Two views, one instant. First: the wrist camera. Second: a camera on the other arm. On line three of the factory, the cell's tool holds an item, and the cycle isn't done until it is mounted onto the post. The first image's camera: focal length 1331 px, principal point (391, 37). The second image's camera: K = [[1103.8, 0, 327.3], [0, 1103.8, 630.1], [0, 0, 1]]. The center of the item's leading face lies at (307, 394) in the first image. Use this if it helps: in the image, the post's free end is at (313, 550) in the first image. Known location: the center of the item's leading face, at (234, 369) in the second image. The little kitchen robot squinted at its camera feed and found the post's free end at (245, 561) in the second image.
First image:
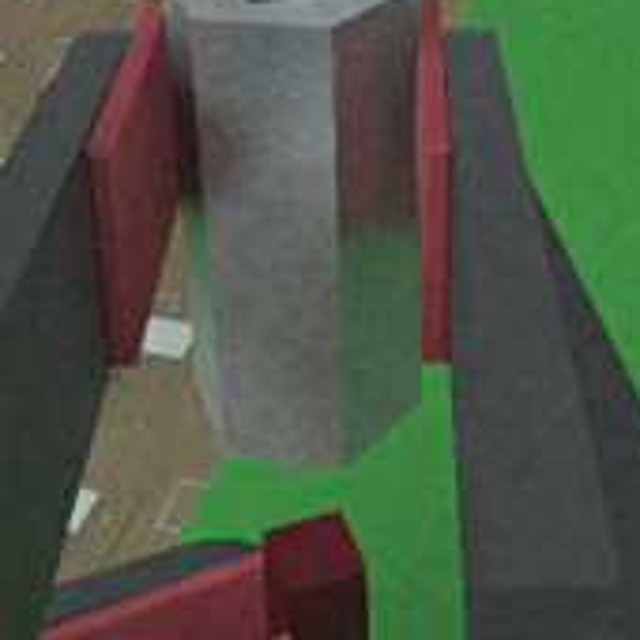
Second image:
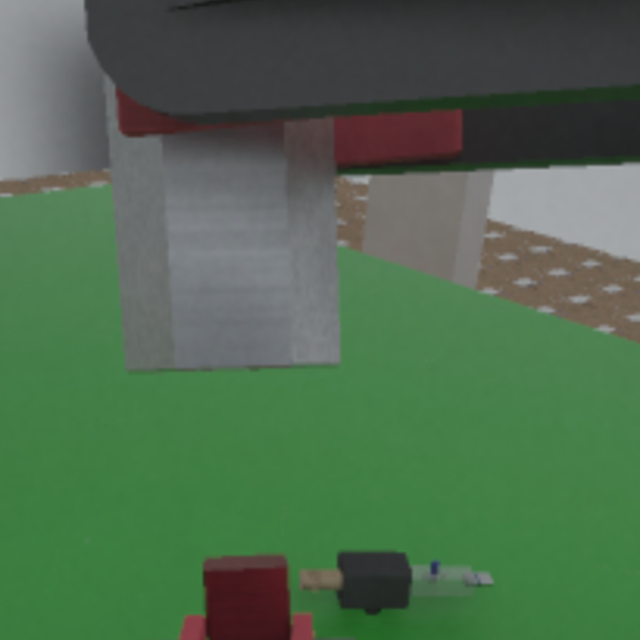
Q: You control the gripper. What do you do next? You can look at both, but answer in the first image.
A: It's lined up and straight, so push it straight on.
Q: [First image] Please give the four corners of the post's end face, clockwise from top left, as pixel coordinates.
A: (259, 531), (340, 508), (369, 569), (284, 595)
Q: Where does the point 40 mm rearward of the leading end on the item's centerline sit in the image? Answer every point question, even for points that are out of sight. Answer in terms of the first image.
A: (291, 41)
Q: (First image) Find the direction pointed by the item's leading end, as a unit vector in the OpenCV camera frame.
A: [0.01, 0.90, 0.43]
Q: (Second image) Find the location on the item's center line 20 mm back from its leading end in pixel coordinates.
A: (224, 175)
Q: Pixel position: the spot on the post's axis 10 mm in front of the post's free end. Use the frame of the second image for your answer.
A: (240, 473)
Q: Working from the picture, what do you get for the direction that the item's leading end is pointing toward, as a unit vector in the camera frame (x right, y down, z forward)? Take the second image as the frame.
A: [0.03, 0.97, 0.23]
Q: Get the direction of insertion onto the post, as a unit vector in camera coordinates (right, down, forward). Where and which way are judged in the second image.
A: [0.03, 0.97, 0.23]
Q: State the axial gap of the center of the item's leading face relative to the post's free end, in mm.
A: 21.4 mm
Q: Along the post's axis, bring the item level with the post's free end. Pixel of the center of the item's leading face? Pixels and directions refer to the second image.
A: (244, 561)
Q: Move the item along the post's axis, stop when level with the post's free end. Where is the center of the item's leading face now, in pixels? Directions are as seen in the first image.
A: (313, 549)
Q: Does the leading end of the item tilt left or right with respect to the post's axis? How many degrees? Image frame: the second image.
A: 0 degrees
